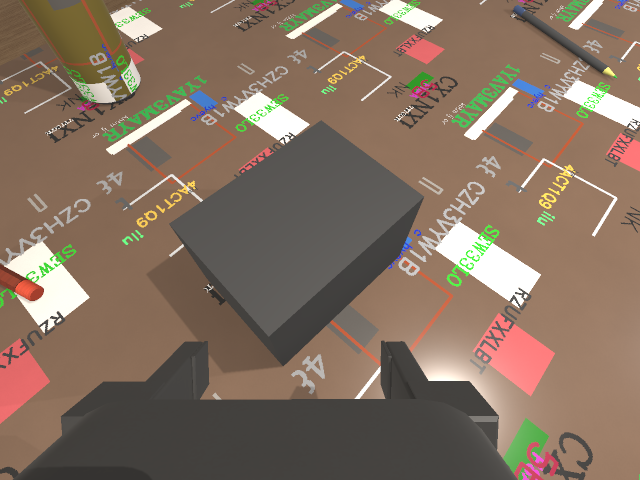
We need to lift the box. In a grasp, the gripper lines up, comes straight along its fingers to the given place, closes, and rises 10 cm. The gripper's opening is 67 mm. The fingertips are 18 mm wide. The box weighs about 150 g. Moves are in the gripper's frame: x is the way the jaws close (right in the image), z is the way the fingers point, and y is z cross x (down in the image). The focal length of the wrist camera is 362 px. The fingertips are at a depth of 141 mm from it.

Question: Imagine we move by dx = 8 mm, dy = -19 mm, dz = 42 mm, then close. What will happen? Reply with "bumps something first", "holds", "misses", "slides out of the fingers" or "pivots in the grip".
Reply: bumps something first
